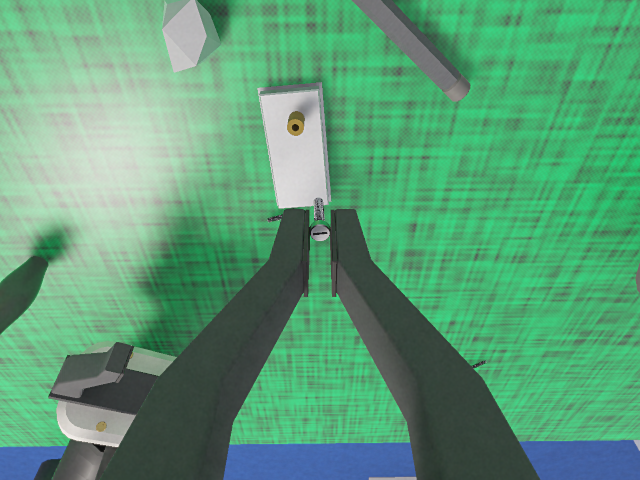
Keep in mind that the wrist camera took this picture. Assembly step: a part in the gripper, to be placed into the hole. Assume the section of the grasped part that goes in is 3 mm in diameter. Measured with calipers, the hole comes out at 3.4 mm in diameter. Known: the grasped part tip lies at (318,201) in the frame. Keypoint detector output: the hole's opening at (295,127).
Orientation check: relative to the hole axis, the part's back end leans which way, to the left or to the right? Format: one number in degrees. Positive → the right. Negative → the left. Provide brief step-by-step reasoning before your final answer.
Leading end at (318,201)
10 mm back along its center line: (319,219)
If it were straight, that would be at (318,218)
The difference has a component of 1.2 px to the right
At about 3.5 px/mm, that's 1.2 / 3.5 = 0.3 mm
Its back end leans asin(0.3 / 10) = 2° that way, so its leading end points to the left
Answer: 2
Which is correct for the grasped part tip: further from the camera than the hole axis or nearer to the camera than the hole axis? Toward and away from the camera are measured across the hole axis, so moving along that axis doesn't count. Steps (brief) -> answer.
Leading end at (318,201), hole at (295,127)
Gap along the axis ≈ 69.3 mm
Pushed straight in, it lands at (318,122)
Its miss has a component of 6.8 px nearer to the camera
Scale that way ≈ 2.19 px/mm
Offset = 6.8 / 2.19 = 3.1 mm
Answer: nearer
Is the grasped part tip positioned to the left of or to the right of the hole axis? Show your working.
Leading end at (318,201), hole at (295,127)
Gap along the axis ≈ 69.3 mm
Pushed straight in, it lands at (318,122)
Its miss has a component of 23.0 px to the right
Scale that way ≈ 2.25 px/mm
Offset = 23.0 / 2.25 = 10.2 mm
Answer: right
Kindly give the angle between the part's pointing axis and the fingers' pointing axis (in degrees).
2°
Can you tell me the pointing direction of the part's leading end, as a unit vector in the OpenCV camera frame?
[-0.03, -0.60, 0.80]
